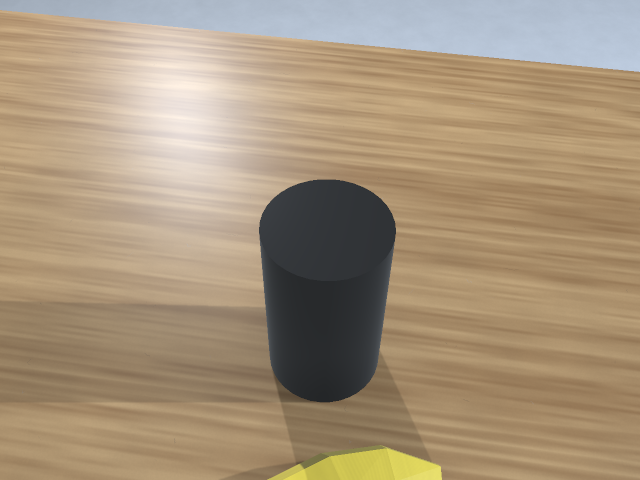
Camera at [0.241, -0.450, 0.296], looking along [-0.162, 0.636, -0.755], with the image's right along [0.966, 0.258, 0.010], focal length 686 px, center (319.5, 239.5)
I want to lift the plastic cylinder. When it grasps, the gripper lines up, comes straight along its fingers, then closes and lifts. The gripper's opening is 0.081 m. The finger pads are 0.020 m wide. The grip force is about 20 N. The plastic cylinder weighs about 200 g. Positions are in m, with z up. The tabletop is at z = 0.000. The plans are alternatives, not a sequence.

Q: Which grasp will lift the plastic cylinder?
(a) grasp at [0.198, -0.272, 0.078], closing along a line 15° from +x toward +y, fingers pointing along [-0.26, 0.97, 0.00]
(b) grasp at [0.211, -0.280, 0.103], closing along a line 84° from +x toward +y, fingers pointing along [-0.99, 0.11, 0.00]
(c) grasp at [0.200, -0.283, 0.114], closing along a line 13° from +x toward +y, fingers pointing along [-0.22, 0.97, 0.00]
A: (a)

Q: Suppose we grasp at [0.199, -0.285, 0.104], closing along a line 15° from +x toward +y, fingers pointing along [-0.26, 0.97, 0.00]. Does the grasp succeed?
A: No.

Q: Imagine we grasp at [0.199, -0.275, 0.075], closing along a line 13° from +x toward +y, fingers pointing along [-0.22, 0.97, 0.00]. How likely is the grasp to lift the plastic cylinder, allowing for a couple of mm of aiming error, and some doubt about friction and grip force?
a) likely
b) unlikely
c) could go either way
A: a
